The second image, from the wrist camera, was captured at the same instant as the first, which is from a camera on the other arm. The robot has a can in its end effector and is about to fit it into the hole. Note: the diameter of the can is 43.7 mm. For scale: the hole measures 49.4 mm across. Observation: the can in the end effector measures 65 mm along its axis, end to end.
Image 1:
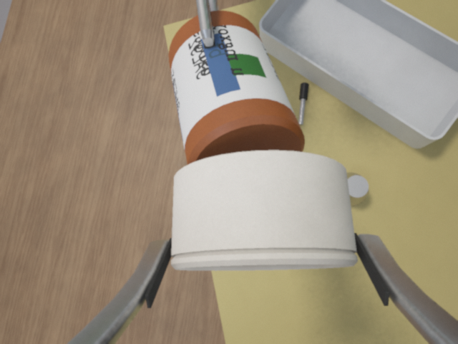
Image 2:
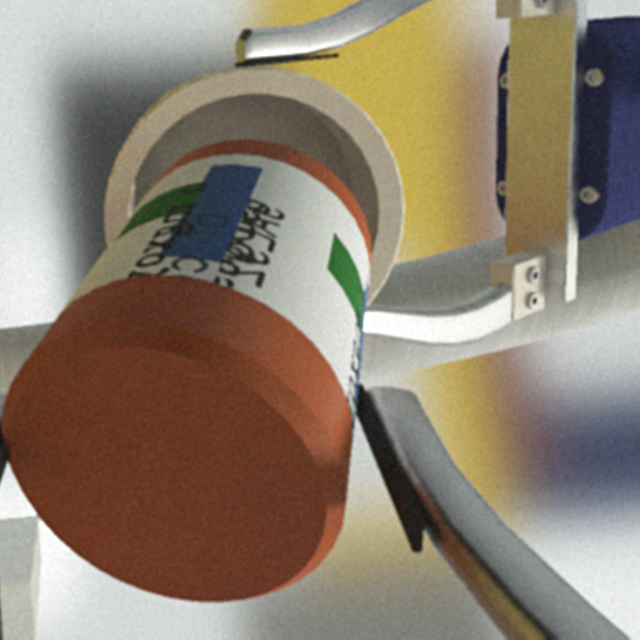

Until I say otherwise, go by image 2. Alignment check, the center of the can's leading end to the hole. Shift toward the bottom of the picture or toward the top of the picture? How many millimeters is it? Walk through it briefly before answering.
Leading end at (251, 244), hole at (251, 219)
Gap along the axis ≈ 7.1 mm
Pushed straight in, it lands at (247, 236)
Its miss has a component of 16.7 px toward the bottom of the picture
Scale that way ≈ 4.91 px/mm
Offset = 16.7 / 4.91 = 3.4 mm
Final answer: 3.4 mm up

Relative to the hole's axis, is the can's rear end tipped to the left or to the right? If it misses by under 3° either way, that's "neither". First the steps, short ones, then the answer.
Leading end at (251, 244)
50 mm back along its center line: (188, 406)
If it were straight, that would be at (287, 332)
The difference has a component of 94.1 px to the left
At about 7.56 px/mm, that's 94.1 / 7.56 = 12.4 mm
Its rear end leans asin(12.4 / 50) = 14° that way, so its leading end points to the right
Final answer: Left

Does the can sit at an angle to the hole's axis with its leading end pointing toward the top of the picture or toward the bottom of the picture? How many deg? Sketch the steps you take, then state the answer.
Leading end at (251, 244)
50 mm back along its center line: (188, 406)
If it were straight, that would be at (287, 332)
The difference has a component of 85.9 px toward the bottom of the picture
At about 7.03 px/mm, that's 85.9 / 7.03 = 12.2 mm
Its rear end leans asin(12.2 / 50) = 14° that way, so its leading end points toward the top of the picture
Final answer: 14° up

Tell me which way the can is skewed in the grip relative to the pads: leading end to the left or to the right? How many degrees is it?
15° right
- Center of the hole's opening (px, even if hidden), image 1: (258, 180)
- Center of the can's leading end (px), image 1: (248, 162)
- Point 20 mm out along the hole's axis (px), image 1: (256, 128)
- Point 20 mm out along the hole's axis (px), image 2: (262, 242)
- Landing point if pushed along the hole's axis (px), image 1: (249, 181)

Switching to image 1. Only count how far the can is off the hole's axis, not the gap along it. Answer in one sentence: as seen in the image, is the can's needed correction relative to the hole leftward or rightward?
Its needed correction is rightward.

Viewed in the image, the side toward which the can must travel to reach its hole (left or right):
Right

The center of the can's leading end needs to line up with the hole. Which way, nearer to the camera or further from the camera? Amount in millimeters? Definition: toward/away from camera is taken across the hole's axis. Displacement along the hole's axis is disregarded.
1.0 mm nearer

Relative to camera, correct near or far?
Near
